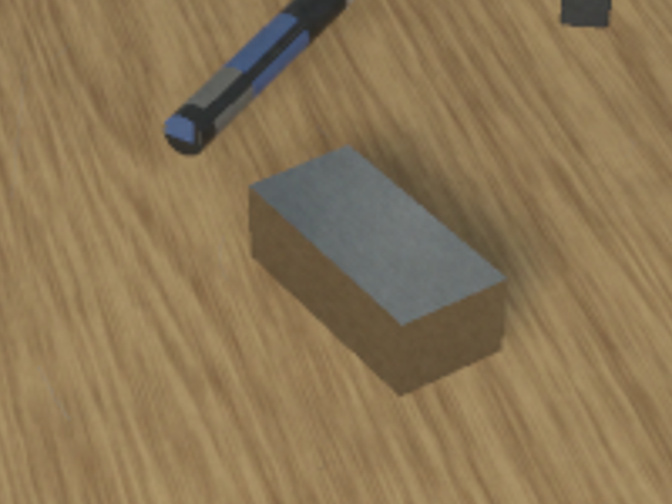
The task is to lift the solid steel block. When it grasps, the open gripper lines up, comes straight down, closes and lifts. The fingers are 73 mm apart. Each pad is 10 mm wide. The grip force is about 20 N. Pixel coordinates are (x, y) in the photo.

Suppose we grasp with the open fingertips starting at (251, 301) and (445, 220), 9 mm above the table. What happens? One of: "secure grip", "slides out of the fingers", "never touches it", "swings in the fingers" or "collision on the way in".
secure grip
